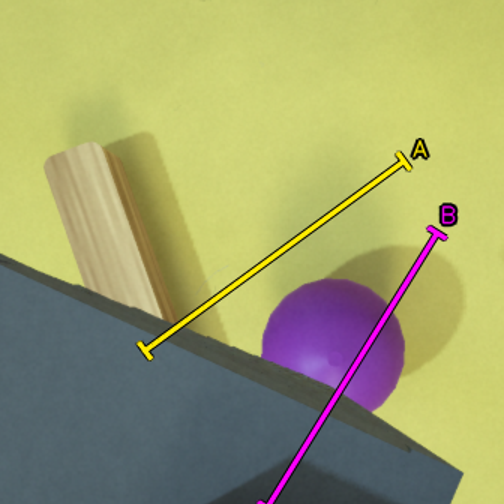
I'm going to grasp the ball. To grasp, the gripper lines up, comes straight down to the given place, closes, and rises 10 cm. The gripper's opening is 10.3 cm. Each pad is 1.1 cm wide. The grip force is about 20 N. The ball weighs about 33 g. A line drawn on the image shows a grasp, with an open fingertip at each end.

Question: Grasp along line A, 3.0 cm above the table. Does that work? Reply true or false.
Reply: false
